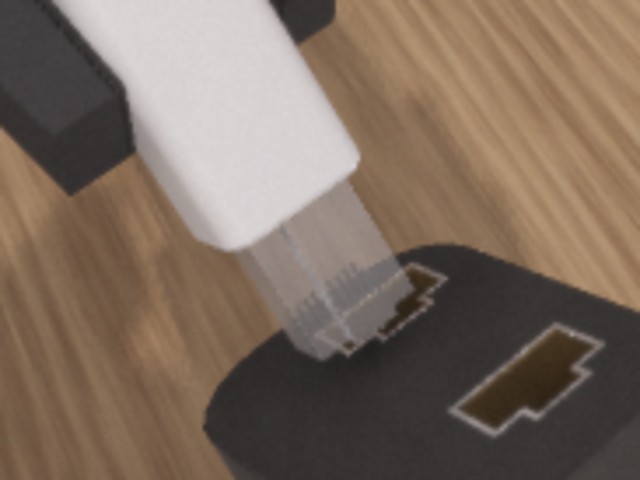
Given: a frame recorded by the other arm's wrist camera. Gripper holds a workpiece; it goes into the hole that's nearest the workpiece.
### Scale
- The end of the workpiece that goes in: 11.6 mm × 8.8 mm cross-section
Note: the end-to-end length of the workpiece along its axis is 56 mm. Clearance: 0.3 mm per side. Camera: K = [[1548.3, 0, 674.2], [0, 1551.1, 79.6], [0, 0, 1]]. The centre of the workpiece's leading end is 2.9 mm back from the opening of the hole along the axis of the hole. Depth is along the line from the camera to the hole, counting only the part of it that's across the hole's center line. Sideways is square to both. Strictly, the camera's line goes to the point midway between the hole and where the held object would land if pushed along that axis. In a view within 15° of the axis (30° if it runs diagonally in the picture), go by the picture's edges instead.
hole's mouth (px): [381, 307]
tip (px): [356, 320]
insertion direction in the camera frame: [0.37, 0.84, 0.40]
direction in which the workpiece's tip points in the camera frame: [0.42, 0.84, 0.35]
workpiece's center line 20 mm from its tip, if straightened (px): [262, 158]
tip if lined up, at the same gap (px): [368, 285]
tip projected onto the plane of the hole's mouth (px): [369, 342]

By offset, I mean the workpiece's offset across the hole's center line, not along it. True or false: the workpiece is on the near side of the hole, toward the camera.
True

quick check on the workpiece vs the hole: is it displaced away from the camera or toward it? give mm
toward the camera, 5.7 mm

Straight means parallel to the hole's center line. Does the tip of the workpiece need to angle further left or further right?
Further left

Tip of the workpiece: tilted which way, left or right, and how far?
2° to the right

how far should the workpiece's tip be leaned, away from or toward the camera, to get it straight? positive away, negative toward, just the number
+3°

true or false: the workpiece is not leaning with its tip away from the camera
true
